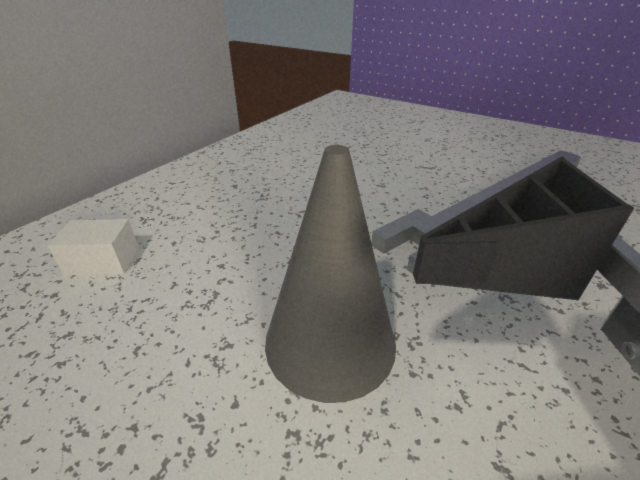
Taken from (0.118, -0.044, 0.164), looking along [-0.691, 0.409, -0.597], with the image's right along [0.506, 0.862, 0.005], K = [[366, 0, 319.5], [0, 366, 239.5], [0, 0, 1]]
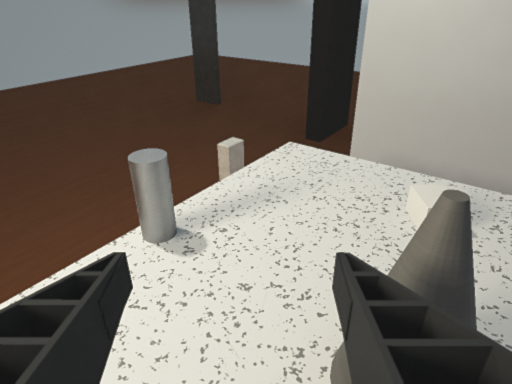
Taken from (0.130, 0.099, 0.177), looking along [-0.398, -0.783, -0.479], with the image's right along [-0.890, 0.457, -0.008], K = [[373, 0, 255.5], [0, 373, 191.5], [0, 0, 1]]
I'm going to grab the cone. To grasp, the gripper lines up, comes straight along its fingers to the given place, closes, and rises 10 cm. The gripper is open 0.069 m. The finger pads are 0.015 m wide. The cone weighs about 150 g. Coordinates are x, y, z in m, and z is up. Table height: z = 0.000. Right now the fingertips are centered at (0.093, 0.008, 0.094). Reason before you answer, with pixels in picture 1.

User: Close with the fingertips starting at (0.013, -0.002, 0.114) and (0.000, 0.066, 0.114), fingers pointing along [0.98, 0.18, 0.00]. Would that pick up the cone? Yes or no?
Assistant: Open fingertips: (264, 157) and (400, 114)
Their height above the table: 0.114 m
Way in: clear.
The fingers overlap it by 0.001 m from their tips.
They only catch its edge, so the first finger pushes it aside.
Answer: No
